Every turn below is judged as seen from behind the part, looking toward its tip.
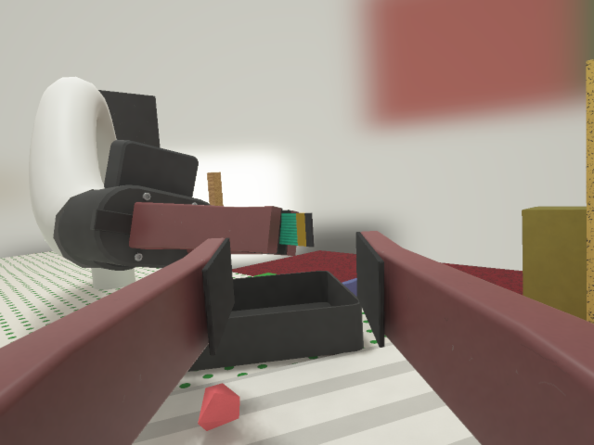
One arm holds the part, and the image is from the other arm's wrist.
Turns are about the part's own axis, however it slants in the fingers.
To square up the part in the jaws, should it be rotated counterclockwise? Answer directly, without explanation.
Yes
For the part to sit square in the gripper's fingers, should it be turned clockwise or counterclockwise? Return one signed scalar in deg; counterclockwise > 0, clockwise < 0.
13
